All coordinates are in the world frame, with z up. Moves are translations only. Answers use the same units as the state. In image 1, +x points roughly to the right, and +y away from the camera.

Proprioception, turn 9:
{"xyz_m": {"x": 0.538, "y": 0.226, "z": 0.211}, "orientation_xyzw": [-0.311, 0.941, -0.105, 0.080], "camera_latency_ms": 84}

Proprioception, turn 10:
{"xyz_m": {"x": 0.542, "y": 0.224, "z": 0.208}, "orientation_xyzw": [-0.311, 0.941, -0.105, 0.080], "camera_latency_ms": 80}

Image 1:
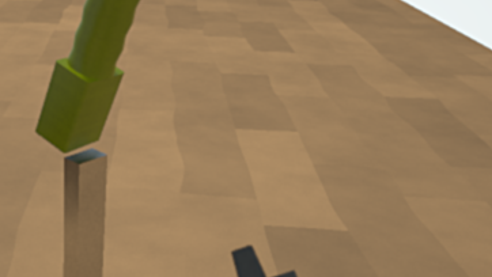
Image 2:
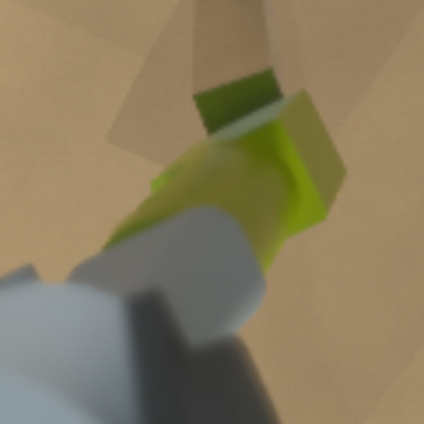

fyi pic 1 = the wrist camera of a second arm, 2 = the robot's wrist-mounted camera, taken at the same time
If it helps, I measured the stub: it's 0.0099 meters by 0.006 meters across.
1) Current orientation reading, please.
[-0.311, 0.941, -0.105, 0.080]

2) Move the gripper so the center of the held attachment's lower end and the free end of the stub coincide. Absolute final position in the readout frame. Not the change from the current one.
{"x": 0.547, "y": 0.220, "z": 0.204}
